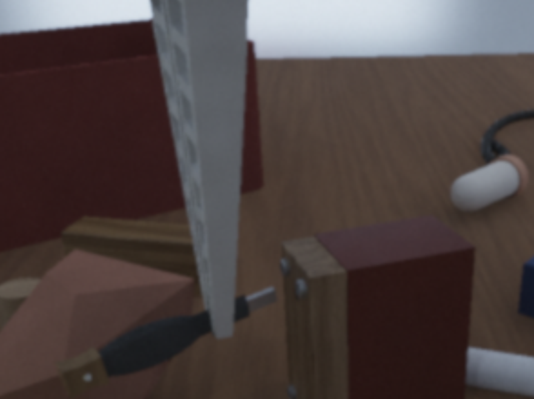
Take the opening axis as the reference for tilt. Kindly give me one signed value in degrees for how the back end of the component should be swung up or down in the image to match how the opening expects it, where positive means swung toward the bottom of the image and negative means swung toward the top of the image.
-11°
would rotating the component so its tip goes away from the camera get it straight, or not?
no
